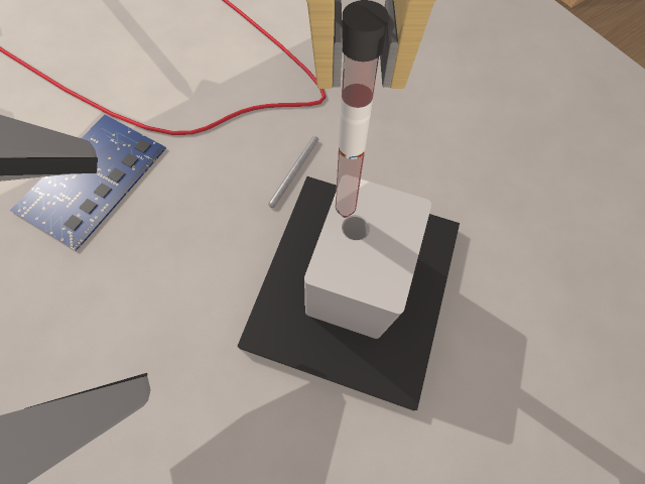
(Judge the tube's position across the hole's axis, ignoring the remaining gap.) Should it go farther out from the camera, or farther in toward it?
Farther in toward the camera, 4 mm.
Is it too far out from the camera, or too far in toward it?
Too far out from the camera, 4 mm.
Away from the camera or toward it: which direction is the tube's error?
Away from the camera.
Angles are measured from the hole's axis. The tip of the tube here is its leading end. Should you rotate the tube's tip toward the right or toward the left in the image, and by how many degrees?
Toward the left, 2°
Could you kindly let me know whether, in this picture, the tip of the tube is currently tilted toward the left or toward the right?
The tip is tilted toward the right.
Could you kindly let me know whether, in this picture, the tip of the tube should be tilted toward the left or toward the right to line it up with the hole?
The tip should be tilted toward the left.
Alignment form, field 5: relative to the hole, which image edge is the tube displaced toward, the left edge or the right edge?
Left edge
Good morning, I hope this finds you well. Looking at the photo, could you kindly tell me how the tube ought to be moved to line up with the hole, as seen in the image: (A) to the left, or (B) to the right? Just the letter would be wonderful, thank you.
B
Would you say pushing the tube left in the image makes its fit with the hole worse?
Yes
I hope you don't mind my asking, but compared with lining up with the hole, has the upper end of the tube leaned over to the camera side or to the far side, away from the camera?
Far side
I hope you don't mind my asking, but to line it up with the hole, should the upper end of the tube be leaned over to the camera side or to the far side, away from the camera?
Camera side
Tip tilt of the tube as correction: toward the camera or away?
As correction, the tip should be tilted 2° away from the camera.
